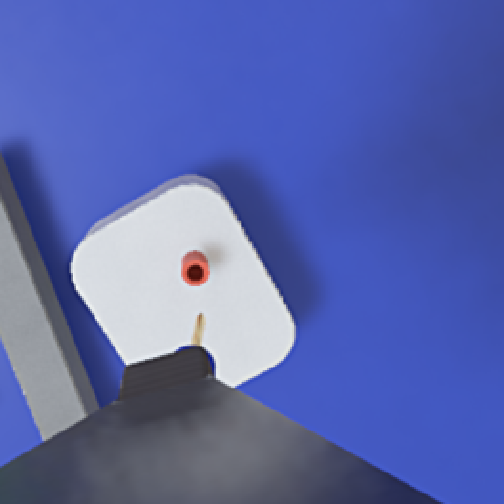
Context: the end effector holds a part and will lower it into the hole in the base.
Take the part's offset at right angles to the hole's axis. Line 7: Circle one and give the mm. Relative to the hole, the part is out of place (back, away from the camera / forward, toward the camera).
Back, away from the camera, 3.0 mm
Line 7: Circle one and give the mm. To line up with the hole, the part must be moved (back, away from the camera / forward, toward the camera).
Forward, toward the camera, 3.0 mm
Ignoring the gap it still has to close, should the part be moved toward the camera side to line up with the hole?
Yes
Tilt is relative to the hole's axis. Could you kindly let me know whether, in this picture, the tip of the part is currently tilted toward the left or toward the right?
The tip is tilted toward the right.
